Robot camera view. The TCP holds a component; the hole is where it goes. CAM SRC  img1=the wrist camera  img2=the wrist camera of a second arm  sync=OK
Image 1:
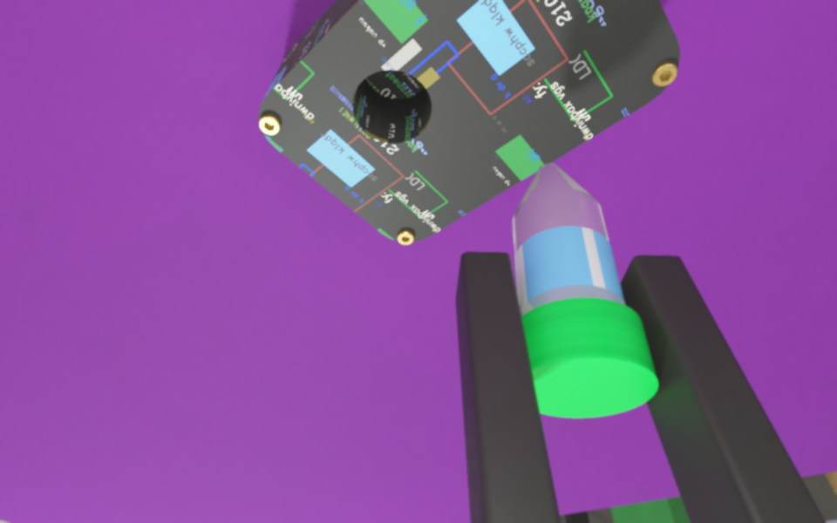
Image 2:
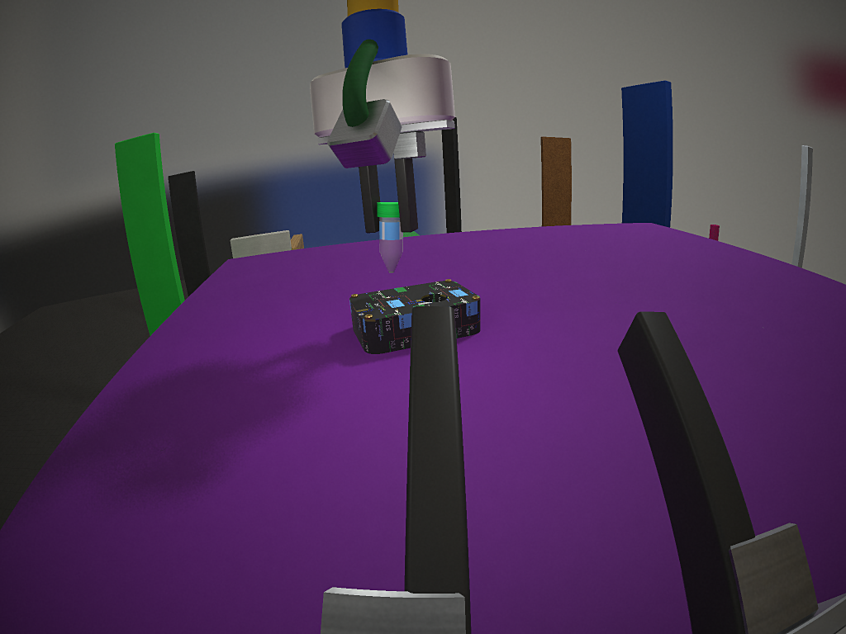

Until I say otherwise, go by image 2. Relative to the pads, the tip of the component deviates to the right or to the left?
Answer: Left
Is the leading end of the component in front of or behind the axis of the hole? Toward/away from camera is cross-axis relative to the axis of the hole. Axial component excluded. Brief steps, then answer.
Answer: Image 2: tip at (391, 272), hole at (434, 297)
Image 1: tip at (548, 170), hole at (392, 108)
Let g be the gap along the axis, d the offset away from image 2's camera, and s the offset to the right in image 2
s ≈ -33.2 mm
In image 2 it looks 23.2 mm out along the axis: 0.95 g + 0.32 d + 0.02 s = 23.2
In image 1 it looks 9.2 mm out along the axis: 0.48 g + 0.74 d + 0.46 s = 9.2
Solving: g = 17.9 mm, d = 21.5 mm
Answer: Behind
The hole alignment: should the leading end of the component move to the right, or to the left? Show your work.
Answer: Tip at (391, 272), hole at (434, 297)
Gap along the axis ≈ 17.8 mm
Pushed straight in, it lands at (392, 292)
Its miss has a component of 40.7 px to the left
Scale that way ≈ 1.22 px/mm
Offset = 40.7 / 1.22 = 33.4 mm
Answer: Right
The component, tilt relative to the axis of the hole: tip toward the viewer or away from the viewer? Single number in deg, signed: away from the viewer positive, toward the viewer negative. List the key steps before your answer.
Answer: If it were straight, the component would be seen about 75° from end-on
It's seen about 78° from end-on
Its rear end leans 78 - 75 = 3° away from the viewer, so its tip points toward the viewer
Answer: -3
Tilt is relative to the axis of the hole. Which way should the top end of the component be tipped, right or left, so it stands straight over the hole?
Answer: It should be tipped left.
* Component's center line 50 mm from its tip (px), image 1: (577, 351)
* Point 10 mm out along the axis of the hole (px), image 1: (389, 129)
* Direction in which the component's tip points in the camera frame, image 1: [0.07, -0.77, 0.64]
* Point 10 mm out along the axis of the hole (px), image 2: (433, 285)
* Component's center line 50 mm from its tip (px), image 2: (391, 211)
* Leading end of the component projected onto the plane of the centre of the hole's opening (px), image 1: (537, 131)
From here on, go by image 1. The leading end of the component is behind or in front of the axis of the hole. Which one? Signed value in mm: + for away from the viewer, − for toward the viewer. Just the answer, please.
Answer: 12.3
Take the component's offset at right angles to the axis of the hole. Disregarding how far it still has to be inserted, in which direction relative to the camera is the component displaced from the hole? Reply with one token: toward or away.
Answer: away
